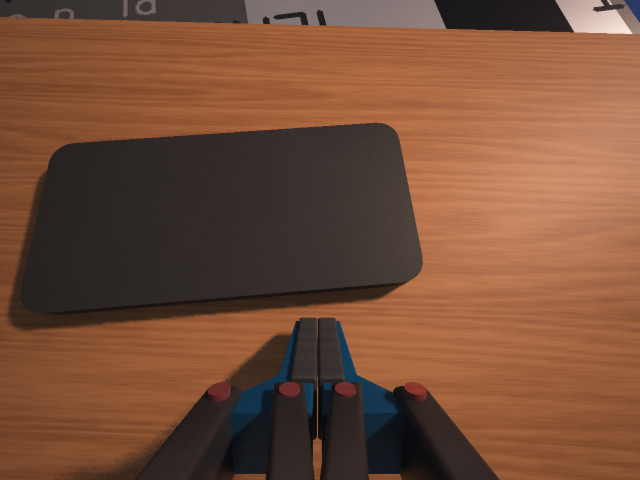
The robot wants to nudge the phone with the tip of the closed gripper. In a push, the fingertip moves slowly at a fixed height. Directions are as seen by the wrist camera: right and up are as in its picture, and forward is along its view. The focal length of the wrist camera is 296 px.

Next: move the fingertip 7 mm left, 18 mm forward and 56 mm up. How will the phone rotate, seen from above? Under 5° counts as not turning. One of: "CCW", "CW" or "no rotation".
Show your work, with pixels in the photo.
The push goes from [317, 339] to [300, 194].
In the photo, it goes mostly up.
The center of mass is at [229, 211].
The push's line passes right of the center of mass.
Pushing up, right of the center of mass, turns it counterclockwise.
Answer: CCW

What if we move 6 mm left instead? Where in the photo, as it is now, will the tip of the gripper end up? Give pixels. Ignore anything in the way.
[302, 339]

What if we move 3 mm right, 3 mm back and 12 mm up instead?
[325, 308]
